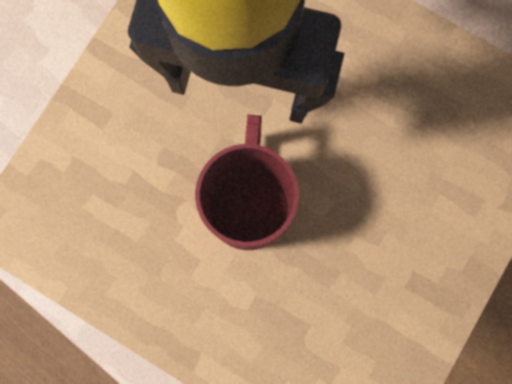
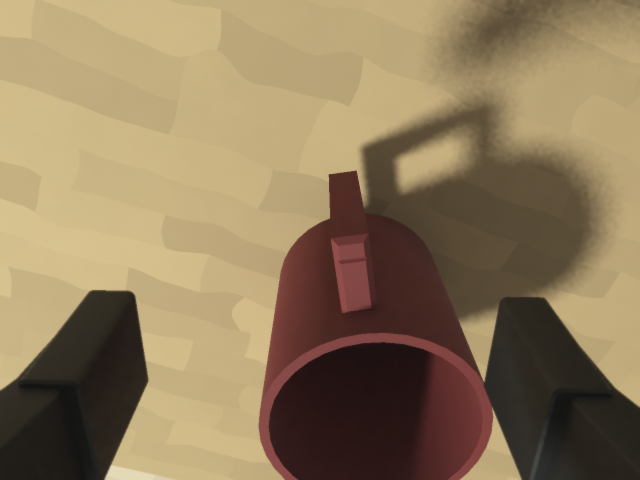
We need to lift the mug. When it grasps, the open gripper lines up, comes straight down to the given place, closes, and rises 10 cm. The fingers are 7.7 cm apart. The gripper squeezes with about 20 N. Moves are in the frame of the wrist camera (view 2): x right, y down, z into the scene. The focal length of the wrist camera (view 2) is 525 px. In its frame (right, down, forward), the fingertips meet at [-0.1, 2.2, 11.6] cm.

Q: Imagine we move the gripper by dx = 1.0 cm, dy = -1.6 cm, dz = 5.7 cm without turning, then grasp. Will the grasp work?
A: Yes

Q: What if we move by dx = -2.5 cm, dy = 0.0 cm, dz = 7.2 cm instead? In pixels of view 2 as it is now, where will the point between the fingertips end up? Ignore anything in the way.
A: [248, 302]

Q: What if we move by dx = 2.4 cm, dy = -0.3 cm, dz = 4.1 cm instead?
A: [396, 303]

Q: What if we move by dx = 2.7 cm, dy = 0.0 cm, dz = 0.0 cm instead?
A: [437, 341]

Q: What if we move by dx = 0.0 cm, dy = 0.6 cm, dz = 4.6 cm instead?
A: [317, 333]

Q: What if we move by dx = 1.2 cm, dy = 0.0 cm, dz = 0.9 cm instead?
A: [365, 334]

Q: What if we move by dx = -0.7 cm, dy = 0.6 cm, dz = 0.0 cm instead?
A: [285, 370]
